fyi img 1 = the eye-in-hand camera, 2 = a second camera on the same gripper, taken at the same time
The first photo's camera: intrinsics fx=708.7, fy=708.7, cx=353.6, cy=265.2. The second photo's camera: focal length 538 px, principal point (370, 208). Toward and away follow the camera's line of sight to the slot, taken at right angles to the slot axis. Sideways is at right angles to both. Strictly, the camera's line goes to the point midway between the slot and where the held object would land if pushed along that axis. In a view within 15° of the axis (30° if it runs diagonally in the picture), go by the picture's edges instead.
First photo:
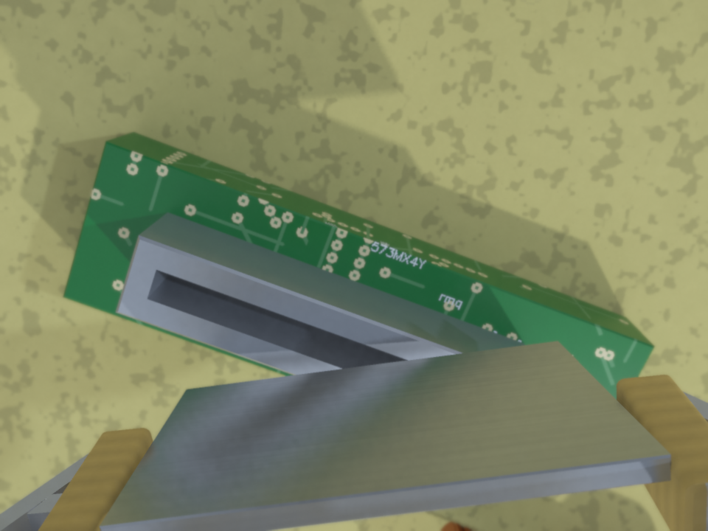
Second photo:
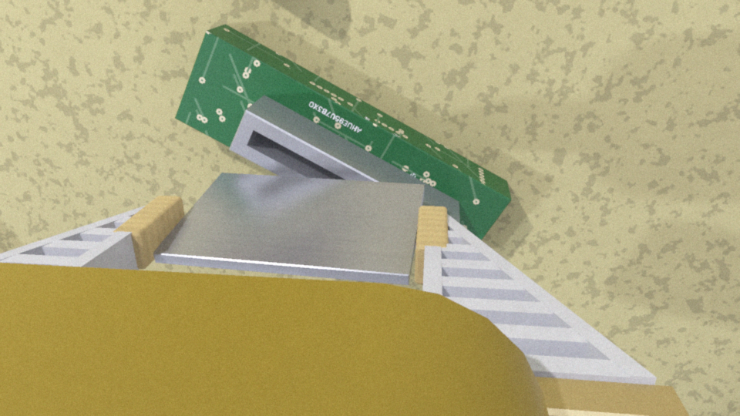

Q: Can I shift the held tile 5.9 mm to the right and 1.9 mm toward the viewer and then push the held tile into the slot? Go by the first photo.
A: Not yet. That move goes the wrong way. Tilt the held tile's tail end 6 deg away from the viewer, pivoting on its leading end. Twist it 28 deg clockwise, as seen from its tail end. Shift the held tile 5.9 mm to the left and 1.9 mm toward the viewer. Then guide it straight in.
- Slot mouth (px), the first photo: (332, 349)
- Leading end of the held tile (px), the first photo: (372, 373)
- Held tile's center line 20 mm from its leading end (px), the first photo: (377, 432)
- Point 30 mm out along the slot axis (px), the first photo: (318, 463)
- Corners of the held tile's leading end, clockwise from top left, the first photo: (186, 388), (557, 340), (558, 358), (189, 405)
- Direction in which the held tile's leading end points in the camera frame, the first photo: [-0.01, -0.19, 0.98]
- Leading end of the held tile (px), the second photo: (320, 182)
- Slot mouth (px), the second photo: (344, 188)
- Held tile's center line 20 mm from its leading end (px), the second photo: (298, 225)
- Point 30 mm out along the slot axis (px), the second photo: (319, 245)
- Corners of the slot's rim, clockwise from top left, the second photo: (253, 129), (440, 230), (430, 243), (246, 145)
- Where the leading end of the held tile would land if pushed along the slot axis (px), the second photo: (323, 177)
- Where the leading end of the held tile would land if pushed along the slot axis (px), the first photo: (372, 363)
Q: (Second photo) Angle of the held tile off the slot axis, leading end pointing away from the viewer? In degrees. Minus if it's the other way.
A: -6
